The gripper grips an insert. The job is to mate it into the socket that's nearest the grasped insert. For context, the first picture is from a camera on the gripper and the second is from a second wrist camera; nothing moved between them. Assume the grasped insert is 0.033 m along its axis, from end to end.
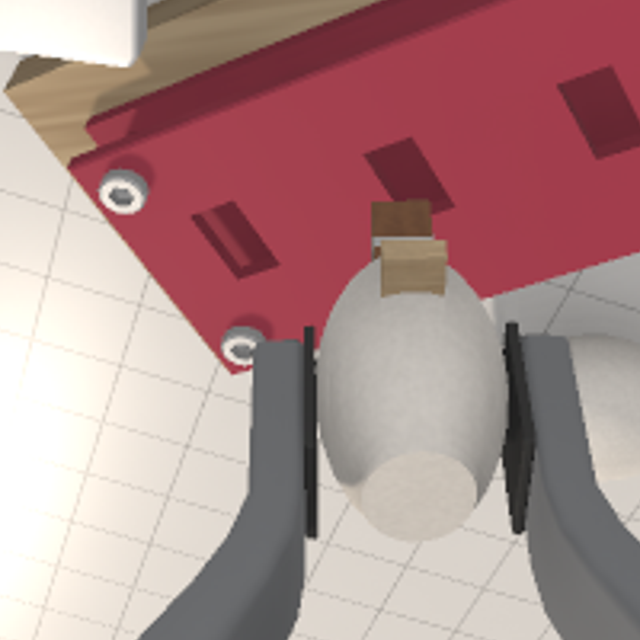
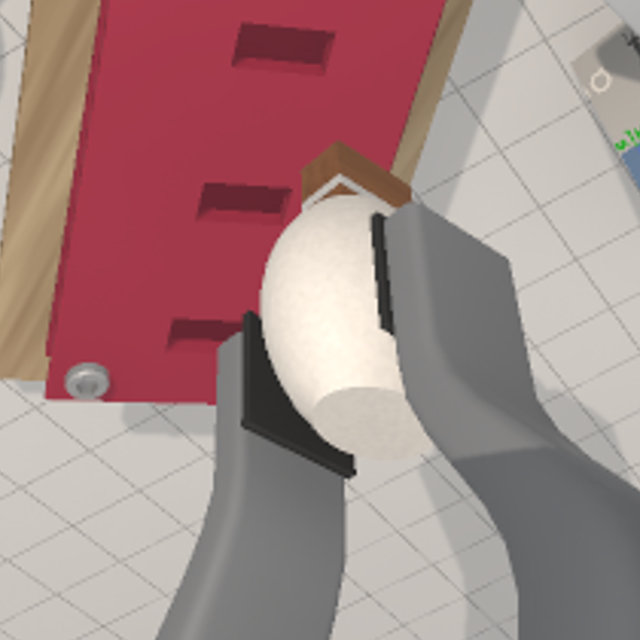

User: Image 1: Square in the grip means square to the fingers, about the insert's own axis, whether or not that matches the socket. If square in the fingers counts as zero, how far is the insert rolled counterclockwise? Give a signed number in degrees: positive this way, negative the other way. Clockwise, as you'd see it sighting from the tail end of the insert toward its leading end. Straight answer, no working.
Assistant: 0.0
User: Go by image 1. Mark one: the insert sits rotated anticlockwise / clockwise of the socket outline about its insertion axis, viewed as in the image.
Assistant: clockwise
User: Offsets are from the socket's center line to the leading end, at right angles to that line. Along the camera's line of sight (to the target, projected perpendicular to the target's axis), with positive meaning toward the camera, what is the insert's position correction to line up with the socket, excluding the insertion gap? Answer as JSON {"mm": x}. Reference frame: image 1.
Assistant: {"mm": -8}
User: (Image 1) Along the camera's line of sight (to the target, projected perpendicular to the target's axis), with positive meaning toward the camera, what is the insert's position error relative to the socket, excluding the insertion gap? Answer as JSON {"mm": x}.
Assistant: {"mm": 8}
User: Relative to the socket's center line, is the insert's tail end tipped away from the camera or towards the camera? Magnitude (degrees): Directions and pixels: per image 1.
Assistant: 2.0° away
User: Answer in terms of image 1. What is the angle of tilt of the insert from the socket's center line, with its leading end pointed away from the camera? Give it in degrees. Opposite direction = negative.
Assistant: -2.0
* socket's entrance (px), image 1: [409, 181]
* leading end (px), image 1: [399, 237]
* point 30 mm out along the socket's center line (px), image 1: [388, 361]
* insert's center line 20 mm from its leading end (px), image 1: [410, 383]
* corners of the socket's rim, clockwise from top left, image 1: [362, 154], [411, 136], [455, 207], [407, 223]
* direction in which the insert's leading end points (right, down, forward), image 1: [-0.03, -0.62, 0.78]
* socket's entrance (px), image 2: [283, 49]
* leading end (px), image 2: [355, 176]
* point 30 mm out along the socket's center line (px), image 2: [322, 212]
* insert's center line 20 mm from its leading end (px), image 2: [367, 314]
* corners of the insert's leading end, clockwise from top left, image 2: [303, 168], [338, 139], [407, 184], [372, 211]
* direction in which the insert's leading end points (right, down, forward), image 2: [-0.03, -0.62, 0.78]
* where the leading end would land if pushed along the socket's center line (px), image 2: [328, 78]
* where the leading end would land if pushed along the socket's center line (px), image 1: [411, 131]
